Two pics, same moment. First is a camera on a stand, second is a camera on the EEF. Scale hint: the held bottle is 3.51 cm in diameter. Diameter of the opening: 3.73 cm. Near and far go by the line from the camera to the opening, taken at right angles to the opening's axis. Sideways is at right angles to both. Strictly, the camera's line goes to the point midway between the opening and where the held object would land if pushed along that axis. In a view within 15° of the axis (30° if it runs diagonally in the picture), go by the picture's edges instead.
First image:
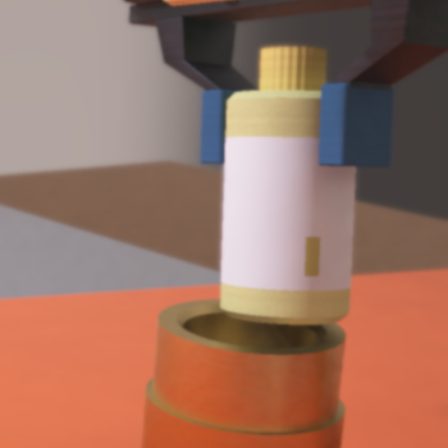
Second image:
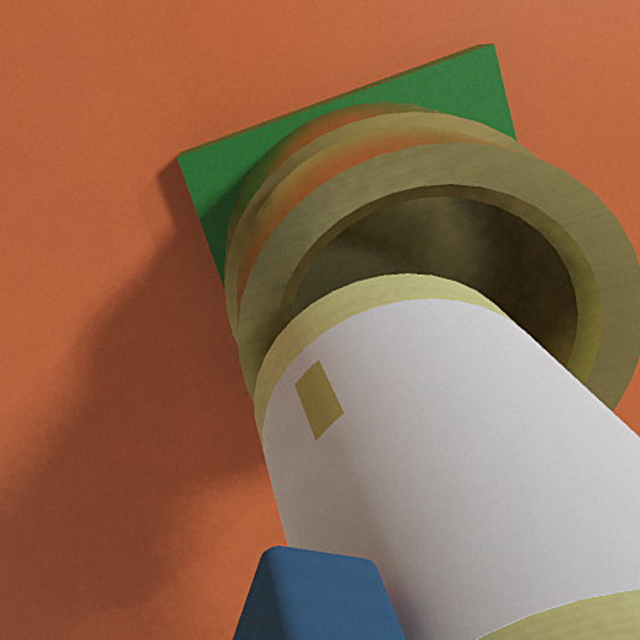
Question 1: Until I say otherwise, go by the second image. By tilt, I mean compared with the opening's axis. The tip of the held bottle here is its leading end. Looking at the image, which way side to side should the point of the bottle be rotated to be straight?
Right

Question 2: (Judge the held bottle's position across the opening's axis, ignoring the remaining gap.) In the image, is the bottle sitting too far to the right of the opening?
No

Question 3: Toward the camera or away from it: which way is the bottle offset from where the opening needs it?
Away

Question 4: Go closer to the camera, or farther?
Closer.

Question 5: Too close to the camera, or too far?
Too far.

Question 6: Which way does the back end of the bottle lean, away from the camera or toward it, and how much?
Away from the camera, 8.8 degrees.
